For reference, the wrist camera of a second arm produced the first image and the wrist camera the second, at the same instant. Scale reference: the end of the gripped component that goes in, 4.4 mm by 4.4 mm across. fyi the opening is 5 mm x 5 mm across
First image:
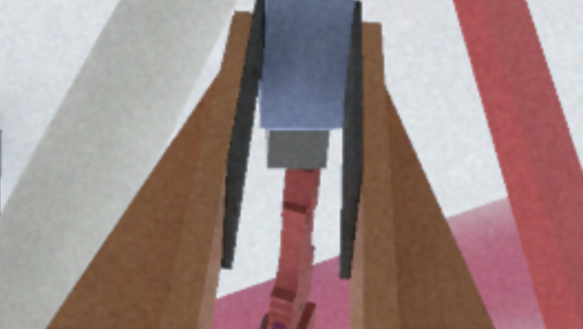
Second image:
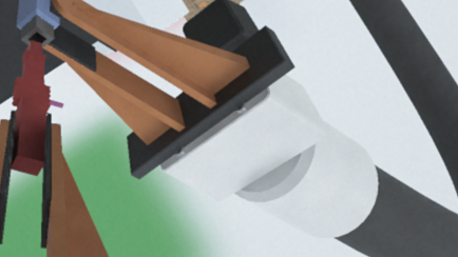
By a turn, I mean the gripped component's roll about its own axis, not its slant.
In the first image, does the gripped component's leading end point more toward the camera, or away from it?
toward
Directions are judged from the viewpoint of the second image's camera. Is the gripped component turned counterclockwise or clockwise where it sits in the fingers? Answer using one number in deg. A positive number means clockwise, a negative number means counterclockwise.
16
